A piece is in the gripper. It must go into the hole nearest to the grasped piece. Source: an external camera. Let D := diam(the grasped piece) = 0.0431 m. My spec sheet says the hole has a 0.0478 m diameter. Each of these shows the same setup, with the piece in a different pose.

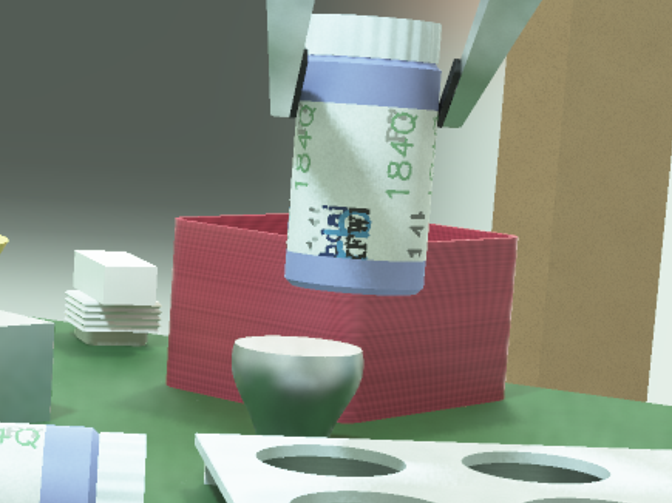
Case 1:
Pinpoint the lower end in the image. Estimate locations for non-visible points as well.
(353, 288)

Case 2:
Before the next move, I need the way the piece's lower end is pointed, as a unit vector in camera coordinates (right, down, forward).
[-0.07, 0.99, 0.14]

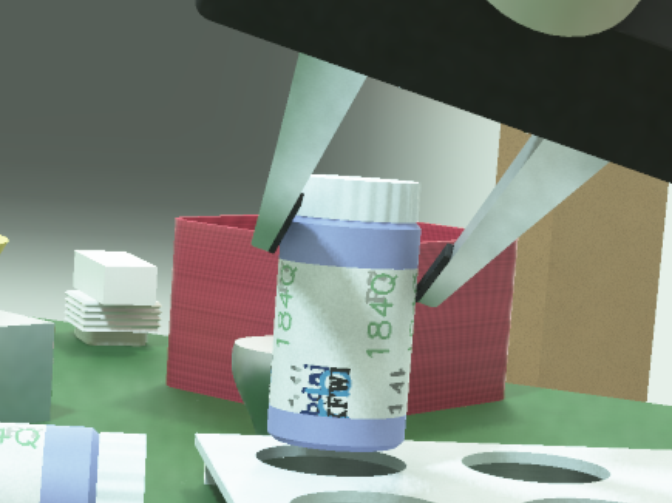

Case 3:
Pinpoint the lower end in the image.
(335, 441)

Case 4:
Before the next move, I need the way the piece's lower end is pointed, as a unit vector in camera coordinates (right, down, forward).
[-0.07, 0.99, 0.14]

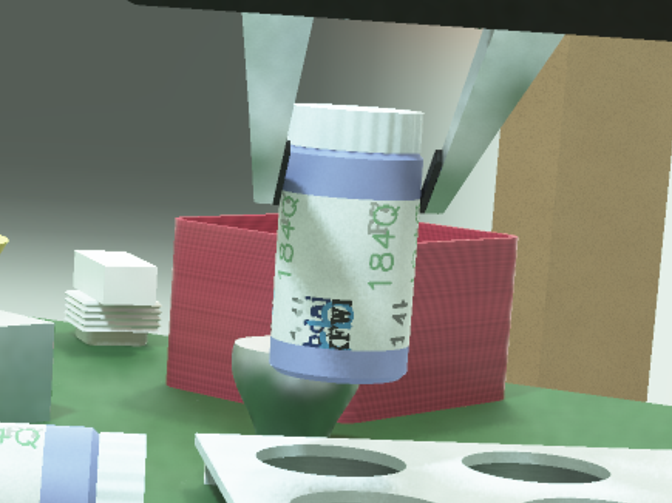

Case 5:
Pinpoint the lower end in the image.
(337, 372)

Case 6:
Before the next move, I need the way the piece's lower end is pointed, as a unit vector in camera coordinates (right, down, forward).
[-0.07, 0.98, 0.18]

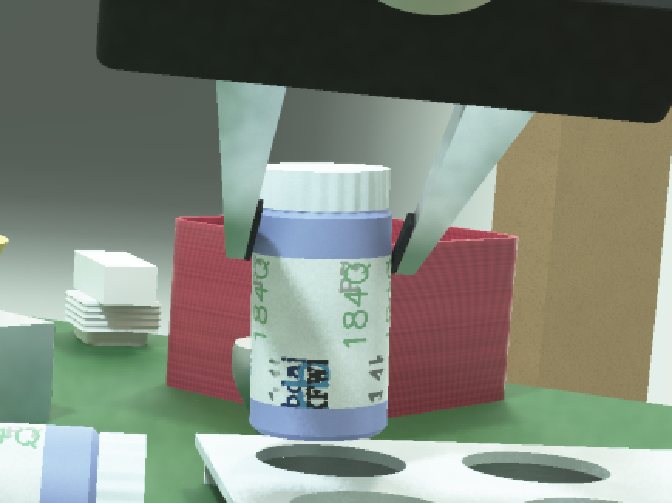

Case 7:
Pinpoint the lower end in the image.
(318, 429)

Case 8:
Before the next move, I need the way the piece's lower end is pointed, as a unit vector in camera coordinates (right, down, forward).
[-0.02, 0.98, 0.18]

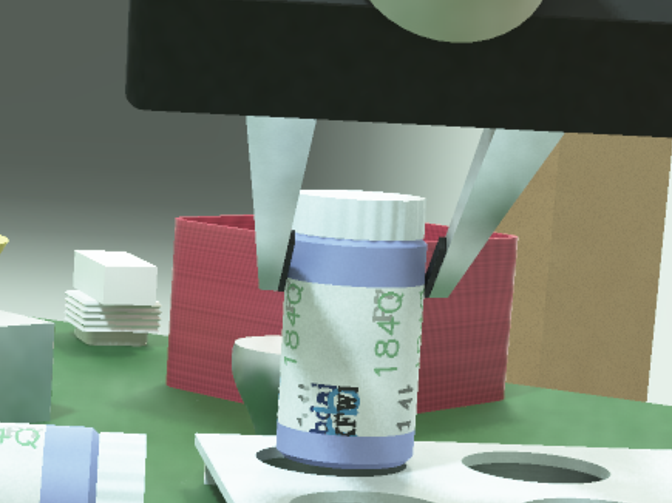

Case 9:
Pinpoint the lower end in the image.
(344, 456)

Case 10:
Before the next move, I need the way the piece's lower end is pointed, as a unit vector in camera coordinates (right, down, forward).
[-0.05, 0.98, 0.17]

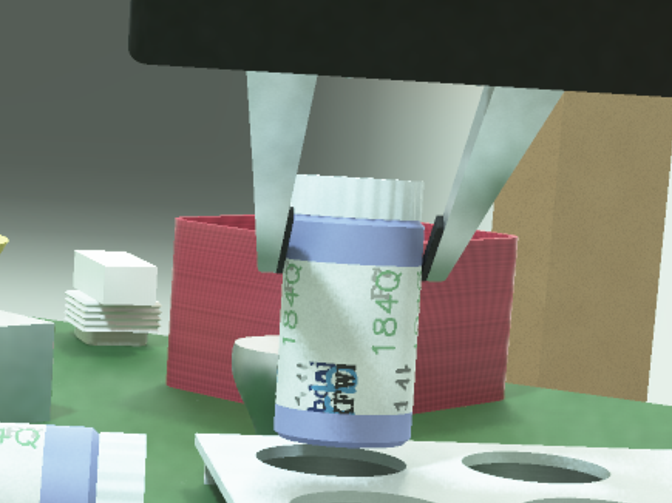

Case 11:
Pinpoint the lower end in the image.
(341, 439)

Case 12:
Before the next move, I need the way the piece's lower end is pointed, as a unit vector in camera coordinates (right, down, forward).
[-0.06, 0.99, 0.11]

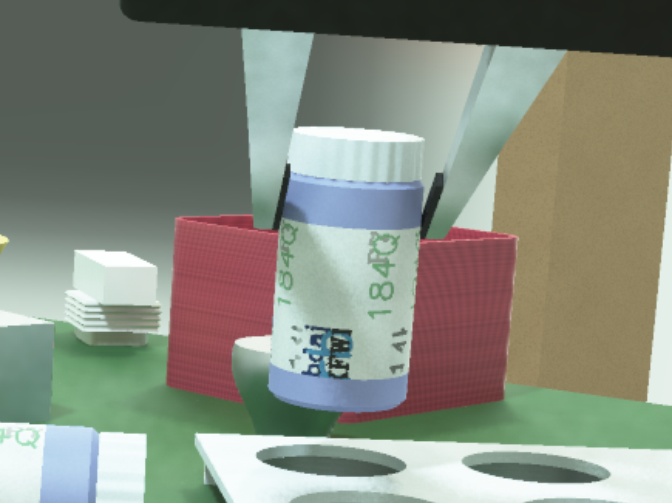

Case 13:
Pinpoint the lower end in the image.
(336, 397)

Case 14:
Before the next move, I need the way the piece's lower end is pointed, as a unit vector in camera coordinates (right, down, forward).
[-0.07, 0.97, 0.22]

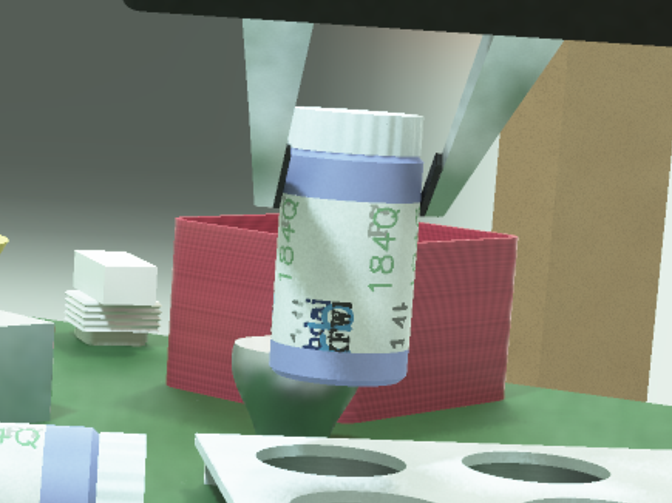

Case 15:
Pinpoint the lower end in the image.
(337, 375)

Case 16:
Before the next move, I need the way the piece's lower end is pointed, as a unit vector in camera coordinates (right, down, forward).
[-0.07, 0.98, 0.17]
